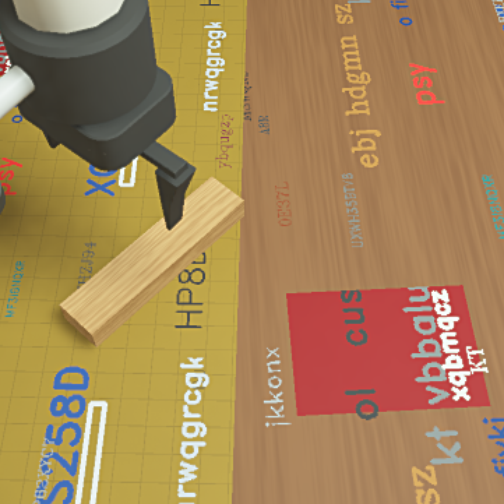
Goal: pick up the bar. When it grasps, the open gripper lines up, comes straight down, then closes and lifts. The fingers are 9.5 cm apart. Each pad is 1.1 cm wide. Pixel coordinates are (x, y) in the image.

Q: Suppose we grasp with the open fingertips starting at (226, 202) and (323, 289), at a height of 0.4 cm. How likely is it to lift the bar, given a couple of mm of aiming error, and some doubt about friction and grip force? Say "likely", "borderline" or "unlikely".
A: unlikely
